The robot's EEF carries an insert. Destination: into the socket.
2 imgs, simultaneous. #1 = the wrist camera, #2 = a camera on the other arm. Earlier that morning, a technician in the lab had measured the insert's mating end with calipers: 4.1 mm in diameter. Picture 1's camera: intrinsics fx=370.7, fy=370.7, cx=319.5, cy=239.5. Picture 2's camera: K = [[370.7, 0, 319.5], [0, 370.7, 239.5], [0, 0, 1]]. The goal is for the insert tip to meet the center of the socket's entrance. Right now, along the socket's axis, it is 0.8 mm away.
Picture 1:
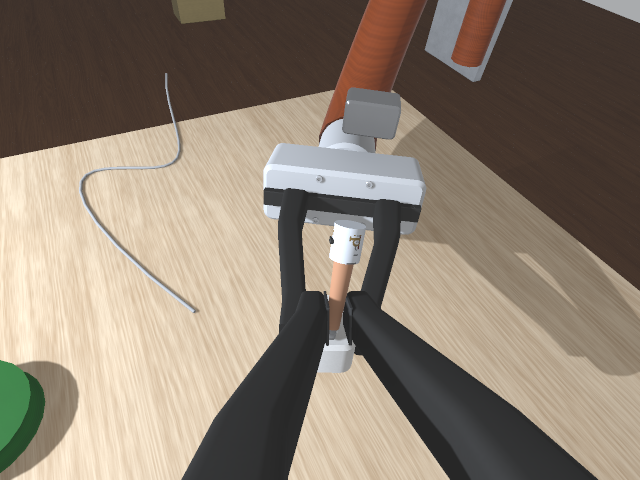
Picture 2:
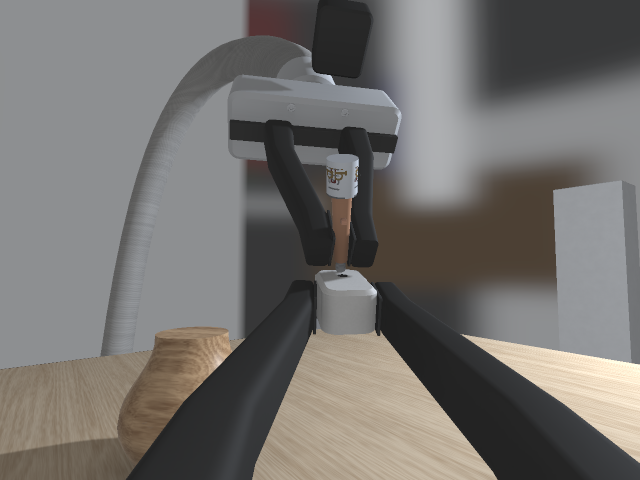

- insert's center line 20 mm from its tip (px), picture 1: (338, 292)
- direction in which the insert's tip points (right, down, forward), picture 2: [0.01, 0.88, 0.48]
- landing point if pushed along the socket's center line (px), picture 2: (340, 271)
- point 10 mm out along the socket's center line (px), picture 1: (332, 310)

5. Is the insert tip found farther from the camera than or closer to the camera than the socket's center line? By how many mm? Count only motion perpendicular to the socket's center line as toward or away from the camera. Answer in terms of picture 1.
6.2 mm closer

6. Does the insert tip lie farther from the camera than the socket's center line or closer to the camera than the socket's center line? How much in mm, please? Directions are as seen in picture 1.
6.2 mm closer
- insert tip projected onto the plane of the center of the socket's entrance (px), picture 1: (330, 338)

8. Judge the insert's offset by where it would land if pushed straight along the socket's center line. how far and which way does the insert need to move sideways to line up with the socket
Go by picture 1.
0.7 mm left
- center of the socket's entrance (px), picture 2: (342, 275)

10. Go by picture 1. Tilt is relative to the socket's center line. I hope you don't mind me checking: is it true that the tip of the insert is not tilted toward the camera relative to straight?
No
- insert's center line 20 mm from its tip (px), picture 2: (341, 227)
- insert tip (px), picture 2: (340, 269)

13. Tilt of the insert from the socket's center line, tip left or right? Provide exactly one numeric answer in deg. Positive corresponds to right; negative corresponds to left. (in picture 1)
-2

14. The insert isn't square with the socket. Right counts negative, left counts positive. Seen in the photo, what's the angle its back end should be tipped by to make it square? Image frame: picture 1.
2°
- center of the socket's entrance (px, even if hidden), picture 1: (330, 326)
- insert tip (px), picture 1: (330, 337)
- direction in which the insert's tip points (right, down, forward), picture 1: [-0.14, 0.94, 0.30]

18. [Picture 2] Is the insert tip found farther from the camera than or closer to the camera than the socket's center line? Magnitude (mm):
6.2 mm farther

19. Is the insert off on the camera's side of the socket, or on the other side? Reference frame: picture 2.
the other side
